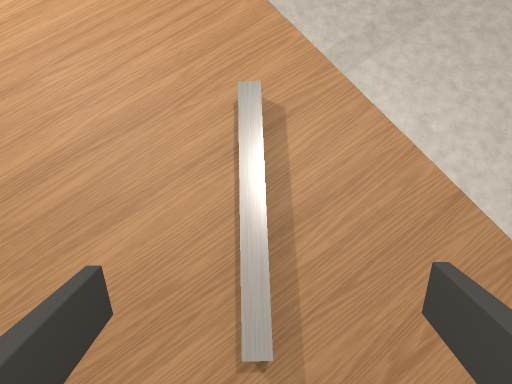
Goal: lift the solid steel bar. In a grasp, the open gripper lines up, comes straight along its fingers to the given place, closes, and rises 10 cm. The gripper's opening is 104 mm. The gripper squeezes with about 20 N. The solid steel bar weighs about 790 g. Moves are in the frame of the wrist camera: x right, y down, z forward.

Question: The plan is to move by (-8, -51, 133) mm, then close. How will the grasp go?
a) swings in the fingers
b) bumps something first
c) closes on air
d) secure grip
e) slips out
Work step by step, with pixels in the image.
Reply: Open fingertips: (188, 170) and (312, 167)
Their height above the table: 13 mm
Way in: clear.
The fingers overlap it by 19 mm from their tips.
Width at the pads: 20 mm
Once gripped, the pads press on it head-on.
Weight: about 790 g
Center of mass: (253, 202)
The pads can hold that.
Answer: d
